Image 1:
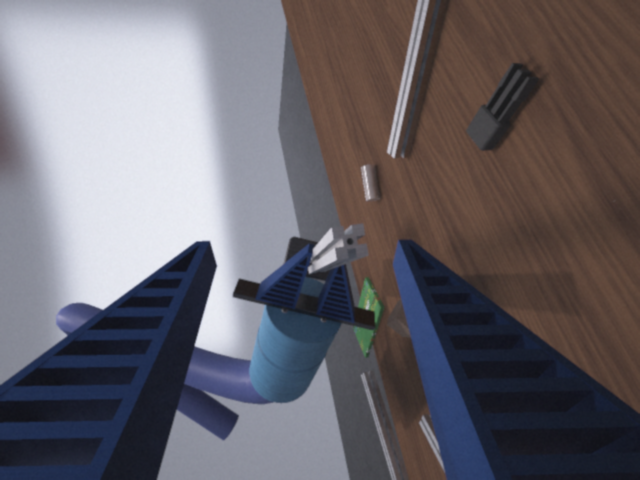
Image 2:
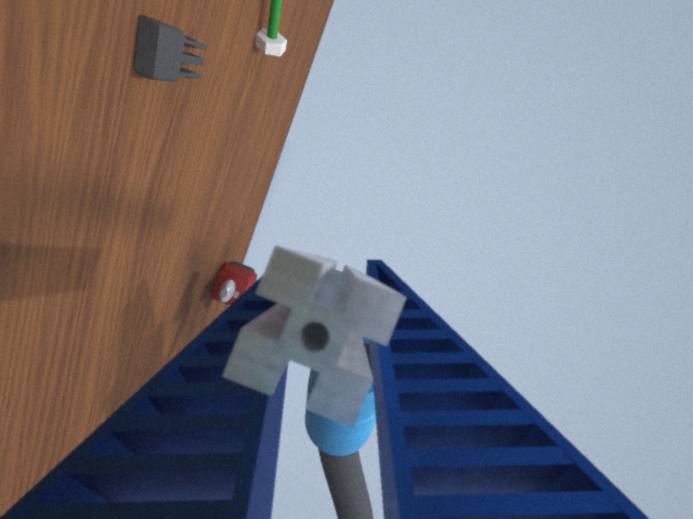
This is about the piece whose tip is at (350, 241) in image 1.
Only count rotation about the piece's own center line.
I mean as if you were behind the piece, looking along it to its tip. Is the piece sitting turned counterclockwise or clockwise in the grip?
Clockwise

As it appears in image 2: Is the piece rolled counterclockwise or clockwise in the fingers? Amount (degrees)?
Clockwise, 22 degrees

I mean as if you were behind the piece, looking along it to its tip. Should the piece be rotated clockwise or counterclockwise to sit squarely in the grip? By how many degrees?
Counterclockwise, 22 degrees
